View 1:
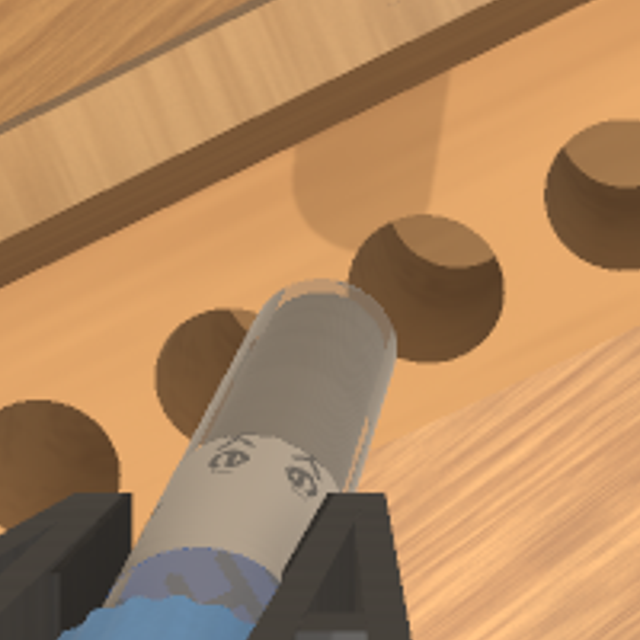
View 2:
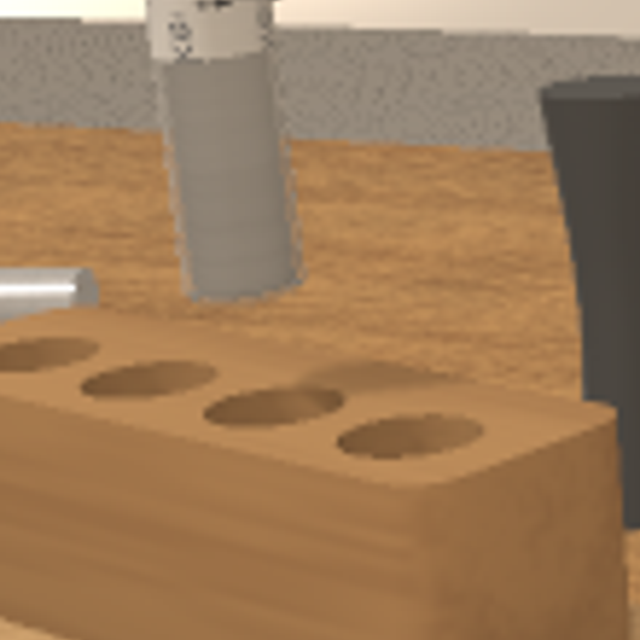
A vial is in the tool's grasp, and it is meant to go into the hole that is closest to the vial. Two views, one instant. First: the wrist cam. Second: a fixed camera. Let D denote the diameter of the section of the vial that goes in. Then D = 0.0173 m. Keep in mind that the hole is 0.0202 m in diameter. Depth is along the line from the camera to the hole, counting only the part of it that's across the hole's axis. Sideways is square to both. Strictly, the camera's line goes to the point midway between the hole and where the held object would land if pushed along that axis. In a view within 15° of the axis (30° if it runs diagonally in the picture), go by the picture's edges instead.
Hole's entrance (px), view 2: (274,406)
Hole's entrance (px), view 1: (426,289)
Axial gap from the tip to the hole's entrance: 15.0 mm
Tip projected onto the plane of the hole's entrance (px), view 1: (349,292)
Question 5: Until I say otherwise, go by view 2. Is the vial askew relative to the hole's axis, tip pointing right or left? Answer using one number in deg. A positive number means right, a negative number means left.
1
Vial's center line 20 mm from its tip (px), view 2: (228,156)
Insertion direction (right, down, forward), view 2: [0.05, 0.97, 0.22]
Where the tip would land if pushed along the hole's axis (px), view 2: (255,390)
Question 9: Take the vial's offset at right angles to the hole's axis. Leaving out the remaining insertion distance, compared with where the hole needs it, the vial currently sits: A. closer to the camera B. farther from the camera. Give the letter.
B
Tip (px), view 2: (245,291)
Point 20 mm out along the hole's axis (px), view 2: (261,270)
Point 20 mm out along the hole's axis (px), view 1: (401,359)
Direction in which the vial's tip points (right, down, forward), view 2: [0.07, 0.97, 0.25]
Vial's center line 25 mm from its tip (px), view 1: (278,456)
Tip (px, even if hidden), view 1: (325,343)
